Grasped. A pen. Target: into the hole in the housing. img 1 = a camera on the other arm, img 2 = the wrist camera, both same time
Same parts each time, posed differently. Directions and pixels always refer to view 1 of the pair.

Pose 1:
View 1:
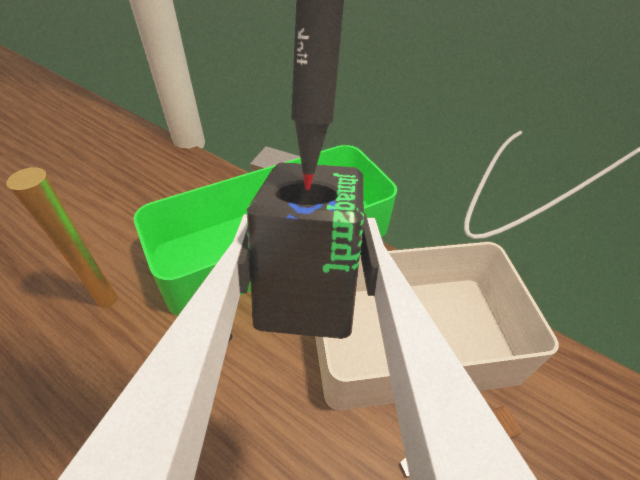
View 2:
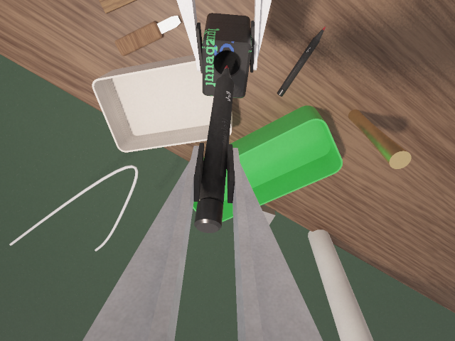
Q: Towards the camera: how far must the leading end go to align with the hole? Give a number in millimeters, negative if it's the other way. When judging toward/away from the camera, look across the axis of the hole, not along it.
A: 1
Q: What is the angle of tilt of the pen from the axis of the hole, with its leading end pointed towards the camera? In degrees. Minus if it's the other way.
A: 1
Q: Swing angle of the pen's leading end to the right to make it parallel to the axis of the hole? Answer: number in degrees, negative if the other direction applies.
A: 2

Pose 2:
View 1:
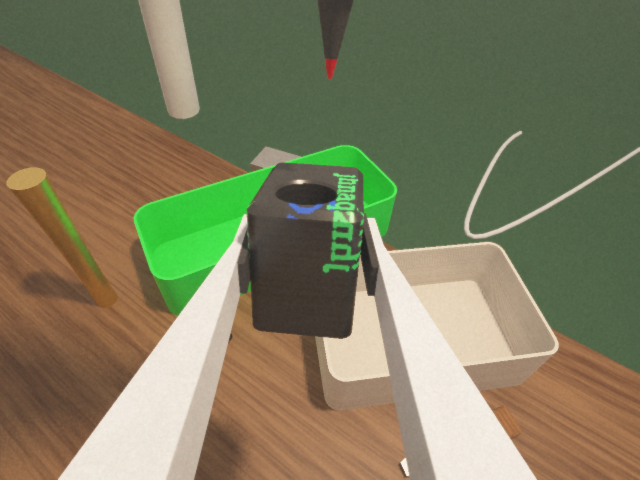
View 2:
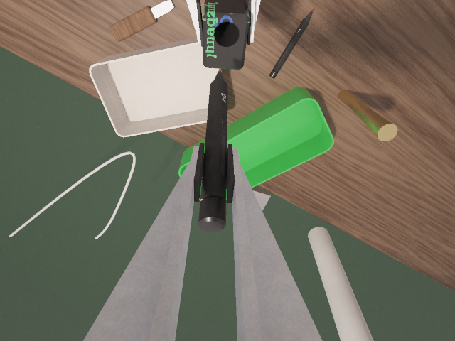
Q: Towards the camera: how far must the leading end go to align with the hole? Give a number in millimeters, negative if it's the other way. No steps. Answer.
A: 8
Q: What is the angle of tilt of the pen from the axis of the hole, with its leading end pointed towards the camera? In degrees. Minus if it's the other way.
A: -2
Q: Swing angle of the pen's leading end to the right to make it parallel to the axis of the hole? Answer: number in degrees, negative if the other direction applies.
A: 1

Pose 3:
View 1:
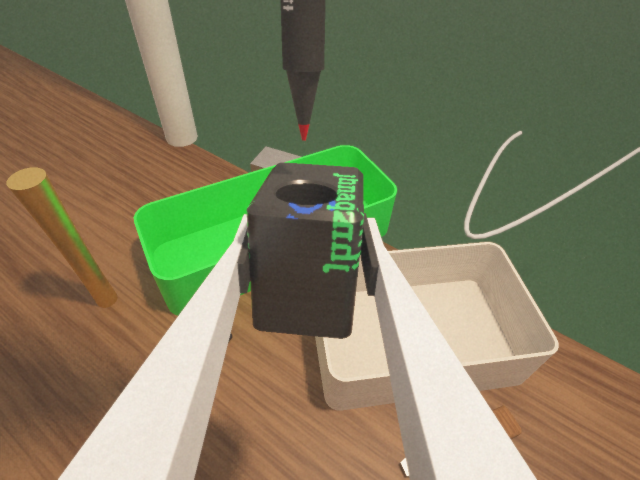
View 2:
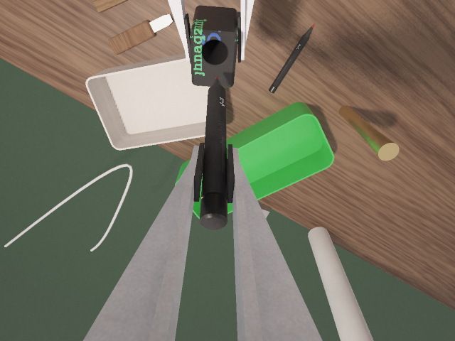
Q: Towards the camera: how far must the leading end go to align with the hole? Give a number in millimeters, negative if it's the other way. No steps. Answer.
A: 10
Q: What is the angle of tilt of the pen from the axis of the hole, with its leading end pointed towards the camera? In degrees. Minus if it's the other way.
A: -4
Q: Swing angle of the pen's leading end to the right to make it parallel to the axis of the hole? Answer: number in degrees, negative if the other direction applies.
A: -1

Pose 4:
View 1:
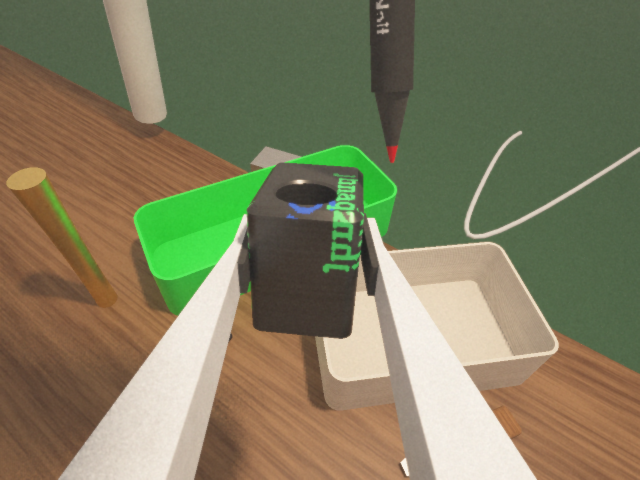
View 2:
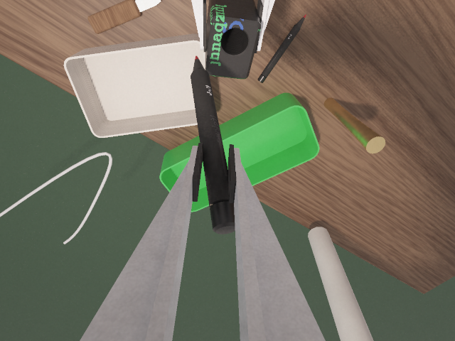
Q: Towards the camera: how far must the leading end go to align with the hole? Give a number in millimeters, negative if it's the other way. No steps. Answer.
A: 7
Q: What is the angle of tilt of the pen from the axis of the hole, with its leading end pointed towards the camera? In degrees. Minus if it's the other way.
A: 4
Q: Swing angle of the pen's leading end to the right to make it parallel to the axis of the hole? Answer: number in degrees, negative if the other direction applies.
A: -7

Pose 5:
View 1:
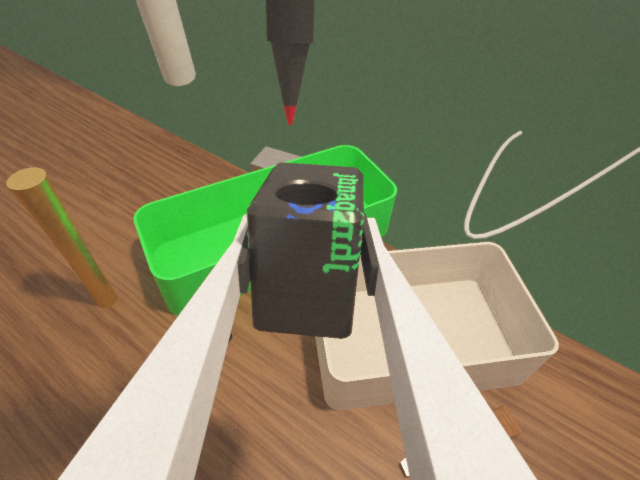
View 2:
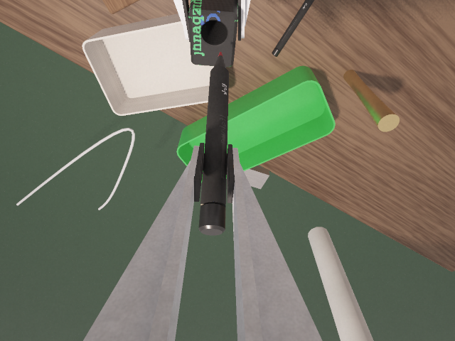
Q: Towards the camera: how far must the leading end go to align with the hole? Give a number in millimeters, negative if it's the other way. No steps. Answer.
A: 1
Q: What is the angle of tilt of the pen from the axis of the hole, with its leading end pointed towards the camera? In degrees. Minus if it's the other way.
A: 0
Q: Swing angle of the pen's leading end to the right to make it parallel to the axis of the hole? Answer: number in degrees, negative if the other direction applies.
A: 0
